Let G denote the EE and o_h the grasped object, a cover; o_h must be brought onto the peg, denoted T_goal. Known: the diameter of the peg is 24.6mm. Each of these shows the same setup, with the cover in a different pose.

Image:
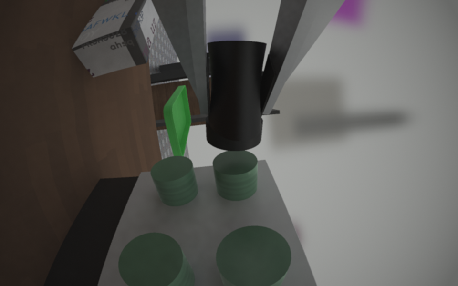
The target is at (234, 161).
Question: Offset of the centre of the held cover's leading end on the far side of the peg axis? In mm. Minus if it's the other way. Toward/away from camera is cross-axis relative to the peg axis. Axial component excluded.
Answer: 2

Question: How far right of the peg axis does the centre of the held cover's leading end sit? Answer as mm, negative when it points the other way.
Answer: 0
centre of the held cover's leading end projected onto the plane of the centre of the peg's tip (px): (235, 158)

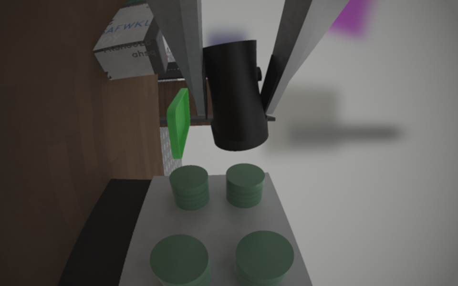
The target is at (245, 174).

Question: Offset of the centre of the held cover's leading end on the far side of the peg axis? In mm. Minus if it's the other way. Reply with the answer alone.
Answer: -6

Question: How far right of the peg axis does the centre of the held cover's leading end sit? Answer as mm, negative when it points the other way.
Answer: -4
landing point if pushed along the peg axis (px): (239, 179)

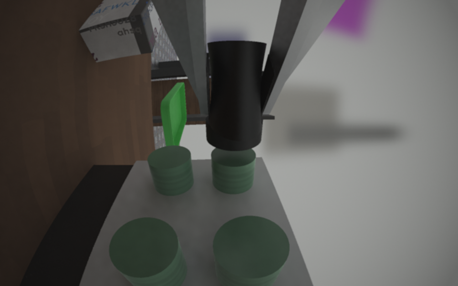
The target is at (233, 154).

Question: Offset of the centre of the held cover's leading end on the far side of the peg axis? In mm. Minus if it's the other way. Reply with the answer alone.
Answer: 0

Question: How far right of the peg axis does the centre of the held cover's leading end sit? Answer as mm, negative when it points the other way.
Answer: 0
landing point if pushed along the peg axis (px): (233, 154)

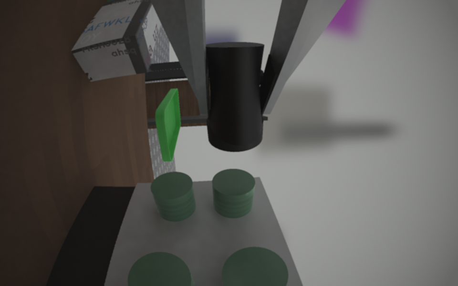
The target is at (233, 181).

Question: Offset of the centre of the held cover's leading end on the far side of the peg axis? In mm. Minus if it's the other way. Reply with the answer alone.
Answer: 6

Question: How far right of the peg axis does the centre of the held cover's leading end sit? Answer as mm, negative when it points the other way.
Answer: 0
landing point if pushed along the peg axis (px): (234, 174)

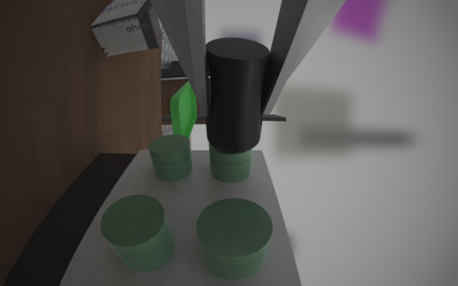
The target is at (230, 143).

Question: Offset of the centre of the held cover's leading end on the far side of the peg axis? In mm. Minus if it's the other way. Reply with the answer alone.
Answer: -2

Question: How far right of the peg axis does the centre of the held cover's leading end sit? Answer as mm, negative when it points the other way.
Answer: 2
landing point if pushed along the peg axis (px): (233, 145)

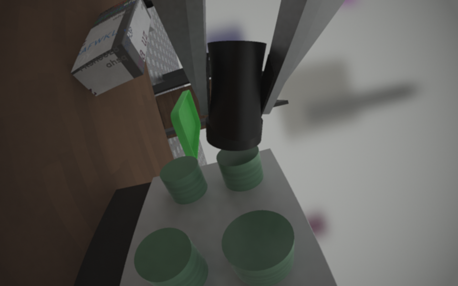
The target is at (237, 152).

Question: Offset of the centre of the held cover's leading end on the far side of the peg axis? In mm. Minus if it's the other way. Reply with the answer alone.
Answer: -3

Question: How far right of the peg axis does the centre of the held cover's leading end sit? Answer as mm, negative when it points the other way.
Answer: 0
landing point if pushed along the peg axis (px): (238, 155)

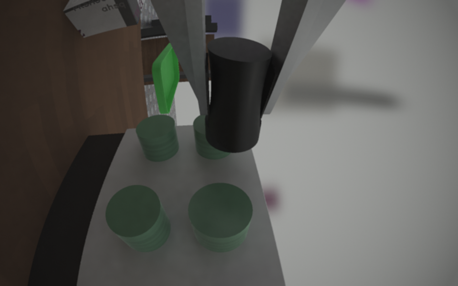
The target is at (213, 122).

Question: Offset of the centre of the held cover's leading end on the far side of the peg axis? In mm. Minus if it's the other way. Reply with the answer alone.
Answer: -12

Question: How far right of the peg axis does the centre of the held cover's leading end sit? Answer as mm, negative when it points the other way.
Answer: 10
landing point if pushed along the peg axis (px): (232, 135)

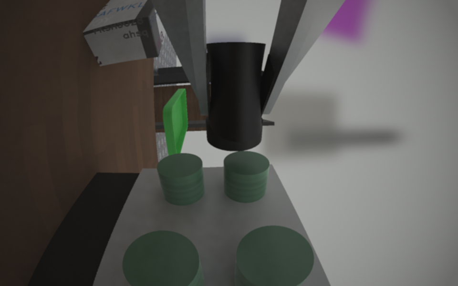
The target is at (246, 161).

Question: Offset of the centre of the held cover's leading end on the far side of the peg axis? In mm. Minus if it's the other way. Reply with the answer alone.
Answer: 4

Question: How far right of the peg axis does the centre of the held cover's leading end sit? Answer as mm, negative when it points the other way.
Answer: -7
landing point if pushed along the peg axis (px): (233, 157)
